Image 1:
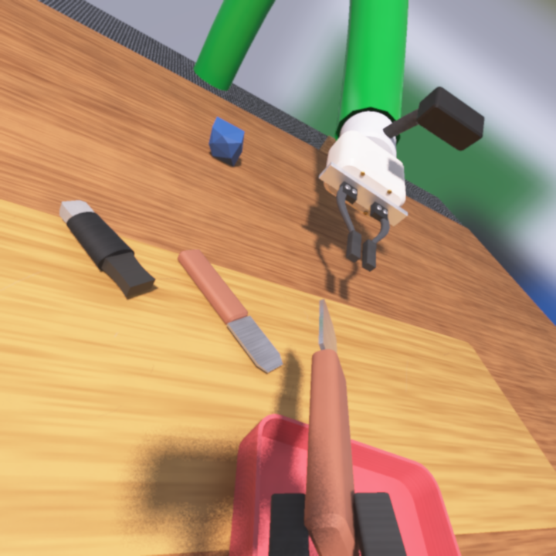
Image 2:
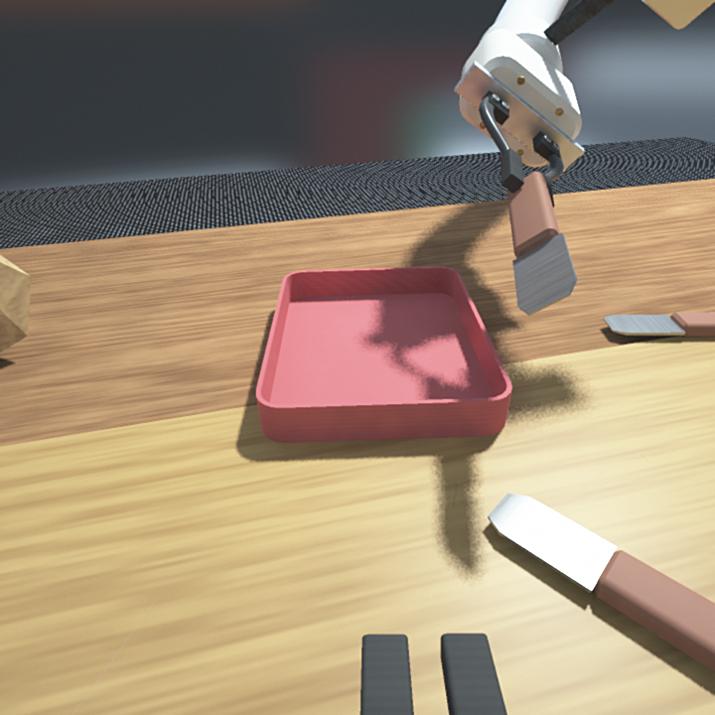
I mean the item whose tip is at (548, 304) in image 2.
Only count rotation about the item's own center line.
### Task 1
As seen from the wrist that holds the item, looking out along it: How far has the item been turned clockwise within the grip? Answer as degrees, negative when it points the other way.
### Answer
-16
